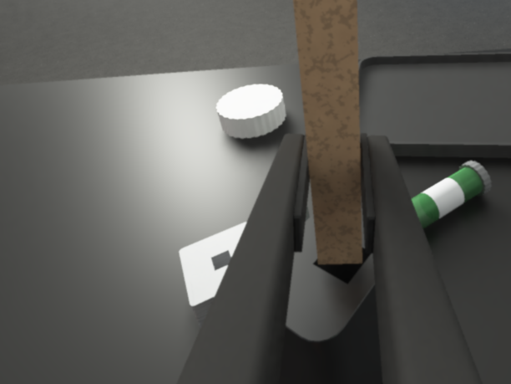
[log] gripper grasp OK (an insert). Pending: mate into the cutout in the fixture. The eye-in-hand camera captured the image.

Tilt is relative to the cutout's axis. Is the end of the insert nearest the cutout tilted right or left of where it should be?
left
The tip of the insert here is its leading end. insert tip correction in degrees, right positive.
4
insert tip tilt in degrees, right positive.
-4
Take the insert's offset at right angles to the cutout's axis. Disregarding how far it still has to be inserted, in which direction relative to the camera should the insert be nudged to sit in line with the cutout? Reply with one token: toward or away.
toward
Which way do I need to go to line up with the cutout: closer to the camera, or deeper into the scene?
Closer to the camera.
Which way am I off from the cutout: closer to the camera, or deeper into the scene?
Deeper into the scene.
